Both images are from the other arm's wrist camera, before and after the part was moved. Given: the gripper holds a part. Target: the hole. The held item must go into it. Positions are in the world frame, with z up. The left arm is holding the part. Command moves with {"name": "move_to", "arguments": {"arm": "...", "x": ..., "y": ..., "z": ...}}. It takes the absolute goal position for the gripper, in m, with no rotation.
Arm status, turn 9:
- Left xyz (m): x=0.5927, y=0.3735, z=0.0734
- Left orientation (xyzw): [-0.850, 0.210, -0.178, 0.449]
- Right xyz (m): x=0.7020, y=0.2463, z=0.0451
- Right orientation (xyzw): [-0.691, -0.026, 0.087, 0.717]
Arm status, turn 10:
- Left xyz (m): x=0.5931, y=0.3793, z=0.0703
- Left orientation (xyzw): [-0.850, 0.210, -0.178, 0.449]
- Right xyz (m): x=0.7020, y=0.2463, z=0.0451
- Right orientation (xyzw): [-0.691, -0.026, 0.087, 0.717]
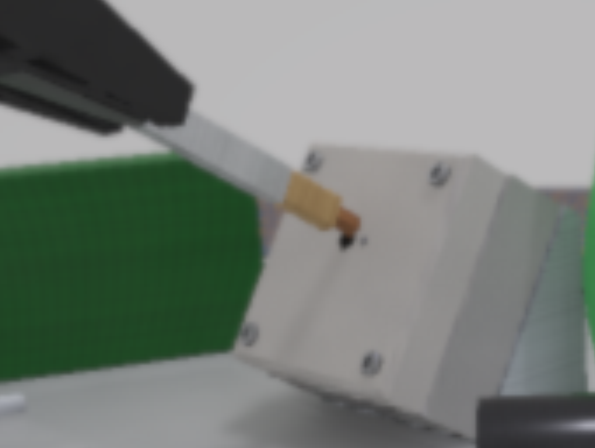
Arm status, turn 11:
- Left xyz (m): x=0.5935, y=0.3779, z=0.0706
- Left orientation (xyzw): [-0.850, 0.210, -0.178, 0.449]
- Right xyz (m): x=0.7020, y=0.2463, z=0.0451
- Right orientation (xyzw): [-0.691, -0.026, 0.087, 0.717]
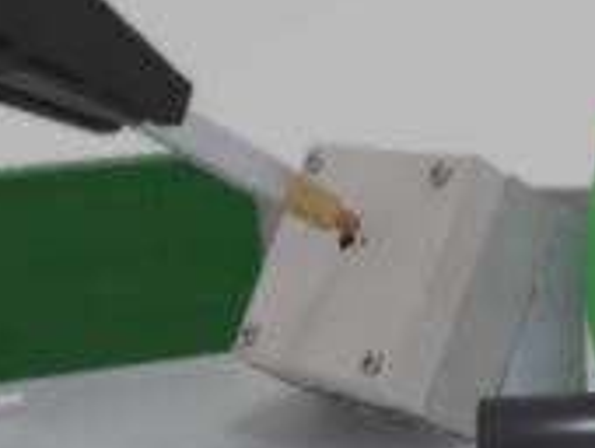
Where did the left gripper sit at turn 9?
x=0.5927, y=0.3735, z=0.0734
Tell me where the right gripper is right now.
x=0.7020, y=0.2463, z=0.0451
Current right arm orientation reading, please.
[-0.691, -0.026, 0.087, 0.717]
